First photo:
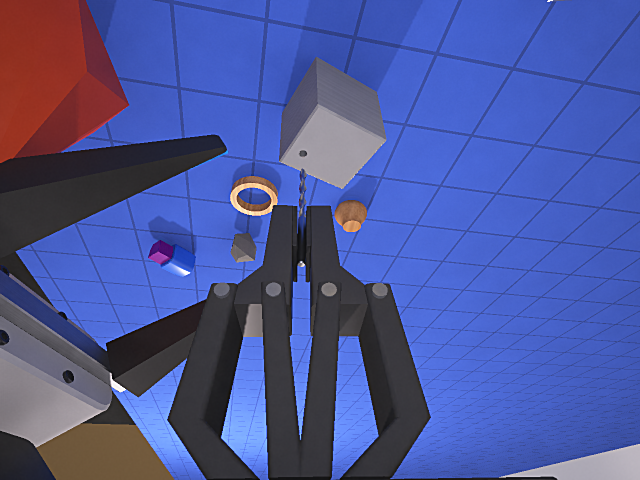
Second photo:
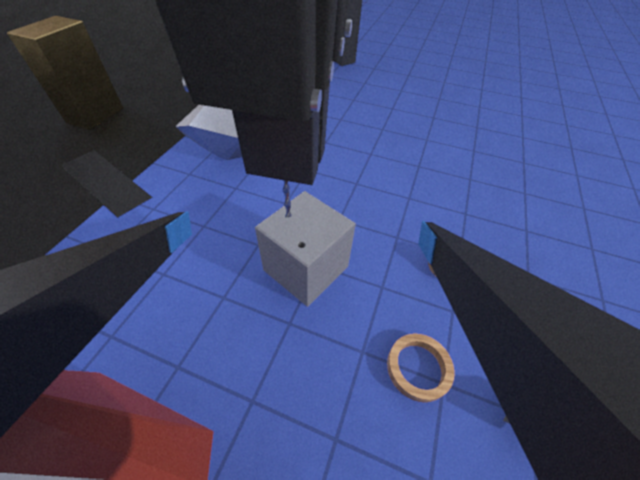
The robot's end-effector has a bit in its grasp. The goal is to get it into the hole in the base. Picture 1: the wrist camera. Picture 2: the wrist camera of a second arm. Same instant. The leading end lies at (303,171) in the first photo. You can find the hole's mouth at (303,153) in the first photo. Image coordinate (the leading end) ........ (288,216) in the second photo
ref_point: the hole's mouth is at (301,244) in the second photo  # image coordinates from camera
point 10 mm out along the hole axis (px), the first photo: (302,168)
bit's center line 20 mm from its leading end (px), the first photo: (302,205)
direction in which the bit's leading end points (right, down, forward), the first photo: [0.00, -0.79, 0.61]
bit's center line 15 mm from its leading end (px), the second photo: (286,190)
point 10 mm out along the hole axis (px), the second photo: (301,231)
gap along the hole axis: 18 mm
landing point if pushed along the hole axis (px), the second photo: (290,242)
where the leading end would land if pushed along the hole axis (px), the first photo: (303,143)
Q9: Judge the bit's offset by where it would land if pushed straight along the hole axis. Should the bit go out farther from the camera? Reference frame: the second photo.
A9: No
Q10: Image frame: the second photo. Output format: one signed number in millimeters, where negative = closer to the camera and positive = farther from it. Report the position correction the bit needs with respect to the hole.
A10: -2
